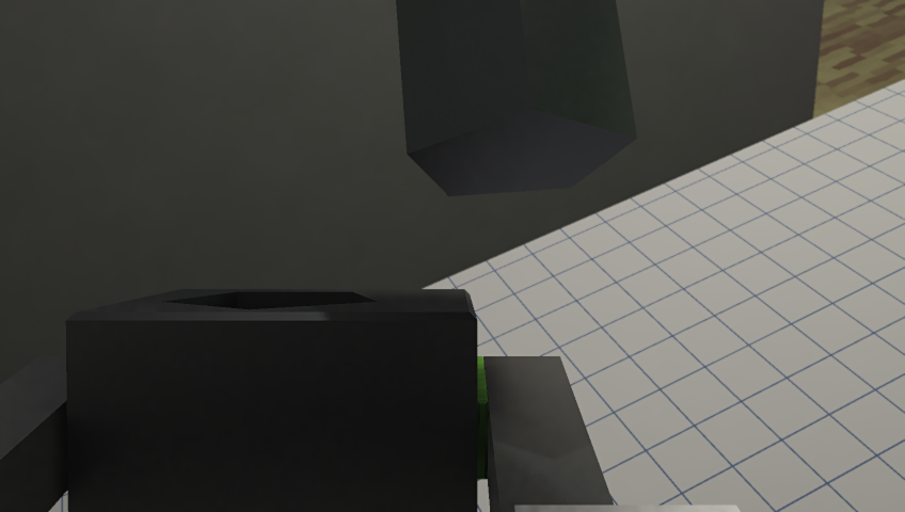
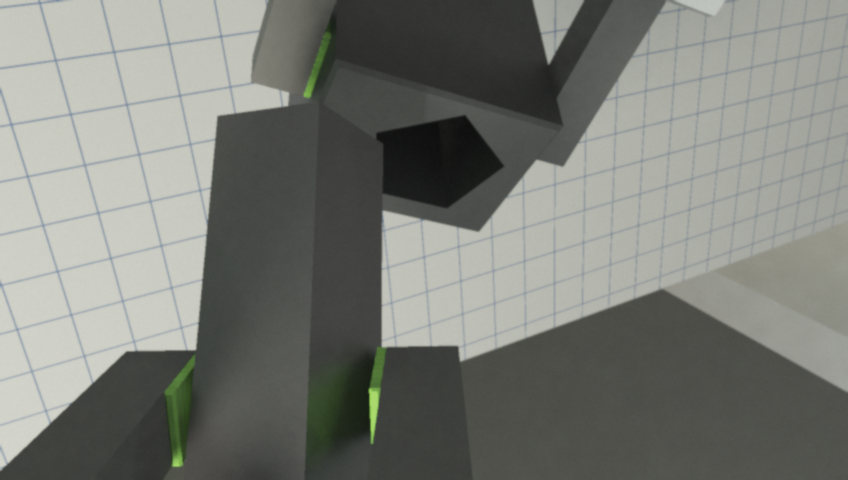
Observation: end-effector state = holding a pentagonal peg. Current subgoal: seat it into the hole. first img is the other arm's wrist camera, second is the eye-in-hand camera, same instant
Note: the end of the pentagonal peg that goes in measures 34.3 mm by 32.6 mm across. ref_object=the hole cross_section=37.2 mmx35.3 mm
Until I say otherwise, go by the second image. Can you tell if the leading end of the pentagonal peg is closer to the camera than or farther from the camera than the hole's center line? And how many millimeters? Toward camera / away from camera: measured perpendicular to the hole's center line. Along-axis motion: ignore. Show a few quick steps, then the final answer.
The second image: leading end at (297, 141), hole at (433, 164)
The first image: leading end at (518, 160), hole at (277, 298)
Let g be the gap along the axis, d the offset away from the second image's camera, and s the offset to the right in the second image
s ≈ -31.9 mm
In the second image it looks -7.3 mm out along the axis: 0.74 g + 0.67 d + 0.07 s = -7.3
In the first image it looks 20.6 mm out along the axis: 1.0 g + 0.08 d - 0.01 s = 20.6
Solving: g = 22.9 mm, d = -32.9 mm
Final answer: 32.9 mm closer
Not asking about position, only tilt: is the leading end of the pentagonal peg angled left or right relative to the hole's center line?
Right
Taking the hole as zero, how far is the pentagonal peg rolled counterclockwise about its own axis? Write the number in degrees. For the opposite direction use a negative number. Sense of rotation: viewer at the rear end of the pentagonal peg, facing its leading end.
2
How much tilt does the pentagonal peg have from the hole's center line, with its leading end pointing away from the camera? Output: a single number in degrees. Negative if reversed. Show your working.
If it were straight, the pentagonal peg would be seen about 46° from end-on
It's seen about 63° from end-on
Its rear end leans 63 - 46 = 17° farther from the camera, so its leading end points closer to the camera
Final answer: -17
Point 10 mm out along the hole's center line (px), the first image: (277, 242)
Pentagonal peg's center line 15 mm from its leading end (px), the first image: (509, 72)
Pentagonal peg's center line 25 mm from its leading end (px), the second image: (291, 255)
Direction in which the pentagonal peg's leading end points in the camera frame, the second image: [-0.01, -0.94, 0.34]
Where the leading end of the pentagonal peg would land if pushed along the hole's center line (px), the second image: (301, 69)
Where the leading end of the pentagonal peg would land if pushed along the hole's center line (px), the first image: (518, 309)
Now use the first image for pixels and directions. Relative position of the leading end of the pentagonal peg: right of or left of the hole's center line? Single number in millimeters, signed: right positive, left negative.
40.0
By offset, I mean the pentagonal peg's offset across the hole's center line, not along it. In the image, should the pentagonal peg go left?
Yes
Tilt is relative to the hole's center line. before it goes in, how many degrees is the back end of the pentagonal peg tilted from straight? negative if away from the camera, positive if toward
-17°
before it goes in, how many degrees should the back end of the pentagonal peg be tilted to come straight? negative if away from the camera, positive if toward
+17°
